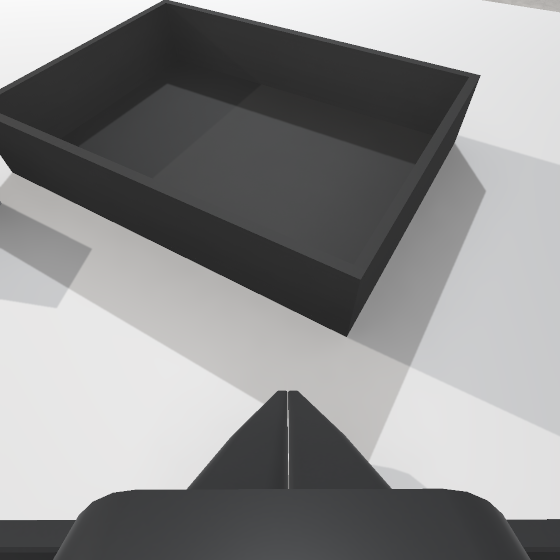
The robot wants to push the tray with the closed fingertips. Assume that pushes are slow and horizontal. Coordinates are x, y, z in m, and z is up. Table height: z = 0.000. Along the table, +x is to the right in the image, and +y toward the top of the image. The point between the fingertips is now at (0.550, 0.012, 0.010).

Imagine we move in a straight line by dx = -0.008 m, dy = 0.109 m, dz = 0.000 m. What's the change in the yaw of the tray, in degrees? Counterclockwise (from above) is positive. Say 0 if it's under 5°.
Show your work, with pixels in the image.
The push goes from (287, 413) to (266, 171).
In the image, it goes mostly up.
The center of mass is at (235, 139).
The push's line passes right of the center of mass.
Pushing up, right of the center of mass, turns it counterclockwise.
Answer: 17

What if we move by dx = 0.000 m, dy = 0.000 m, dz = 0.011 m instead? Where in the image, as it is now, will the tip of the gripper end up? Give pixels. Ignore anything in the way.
(287, 400)
